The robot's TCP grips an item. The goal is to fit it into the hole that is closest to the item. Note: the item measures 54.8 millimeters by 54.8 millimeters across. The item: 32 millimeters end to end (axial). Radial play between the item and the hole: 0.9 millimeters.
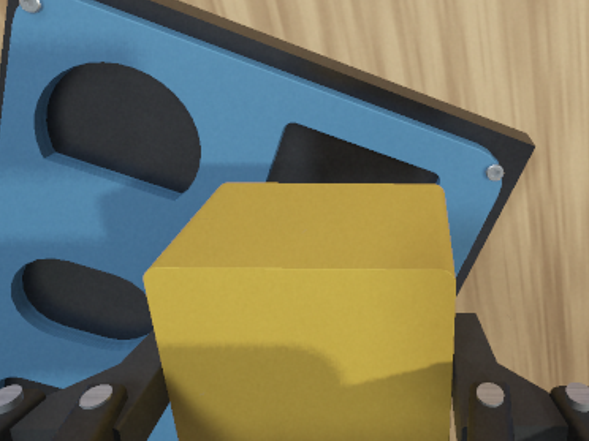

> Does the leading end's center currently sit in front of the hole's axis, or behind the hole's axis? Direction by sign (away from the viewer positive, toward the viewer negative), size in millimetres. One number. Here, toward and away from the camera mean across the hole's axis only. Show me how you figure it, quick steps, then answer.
Leading end at (336, 278), hole at (339, 216)
Gap along the axis ≈ 45.2 mm
Pushed straight in, it lands at (354, 193)
Its miss has a component of 25.1 px toward the viewer
Scale that way ≈ 2.48 px/mm
Offset = 25.1 / 2.48 = 10.1 mm
Answer: -10.1
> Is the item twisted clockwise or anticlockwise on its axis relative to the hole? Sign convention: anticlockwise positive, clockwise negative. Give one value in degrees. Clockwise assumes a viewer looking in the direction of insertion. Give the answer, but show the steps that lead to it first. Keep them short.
Across its leading end, its midline runs from (230, 277) to (442, 279)
Matched to the hole, that would run from (232, 244) to (434, 310)
So it's rolled about 22° anticlockwise
Answer: 22
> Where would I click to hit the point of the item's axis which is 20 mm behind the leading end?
(321, 338)
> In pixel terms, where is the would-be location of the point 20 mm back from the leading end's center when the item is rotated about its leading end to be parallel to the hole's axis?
(322, 339)
